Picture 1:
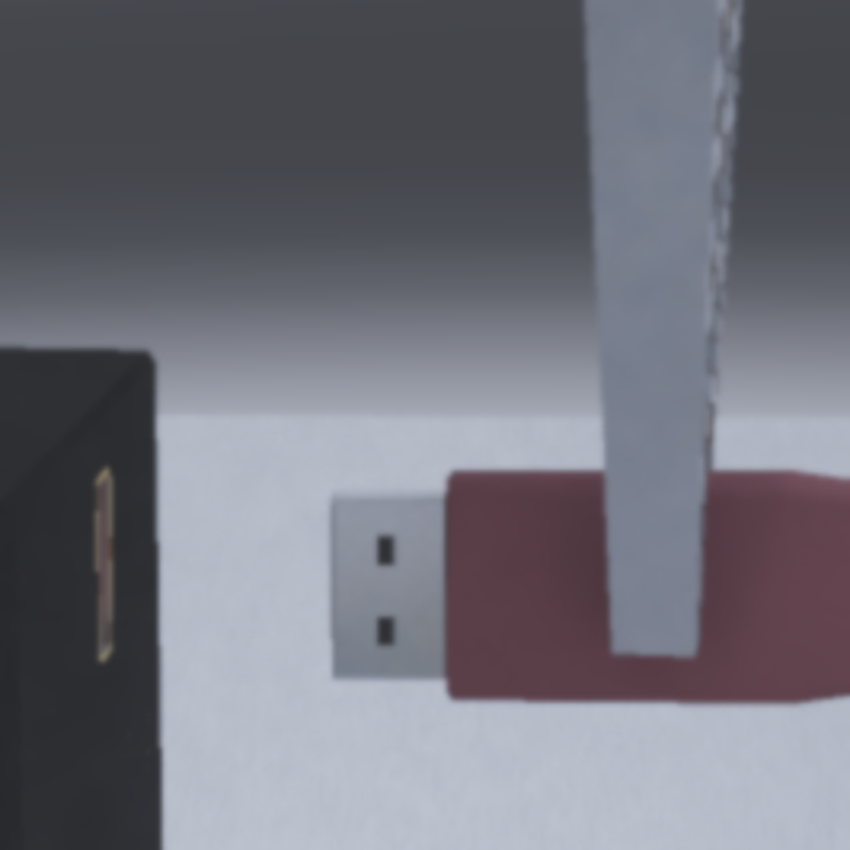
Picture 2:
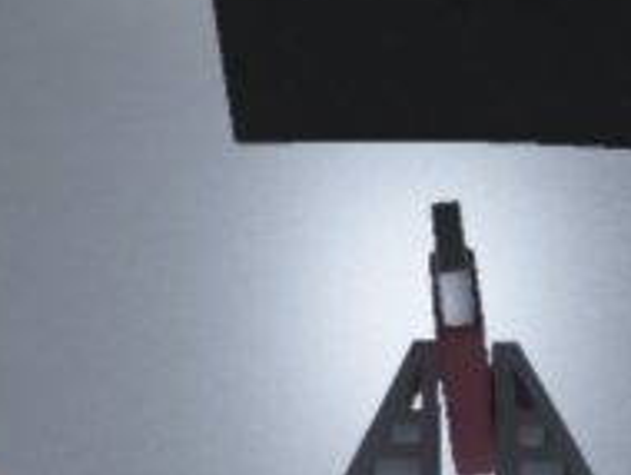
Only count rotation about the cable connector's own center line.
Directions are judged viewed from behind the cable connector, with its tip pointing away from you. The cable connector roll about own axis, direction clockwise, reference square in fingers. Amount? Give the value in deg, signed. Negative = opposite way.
3
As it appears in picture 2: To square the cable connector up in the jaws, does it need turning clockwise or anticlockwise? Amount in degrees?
Clockwise, 3°
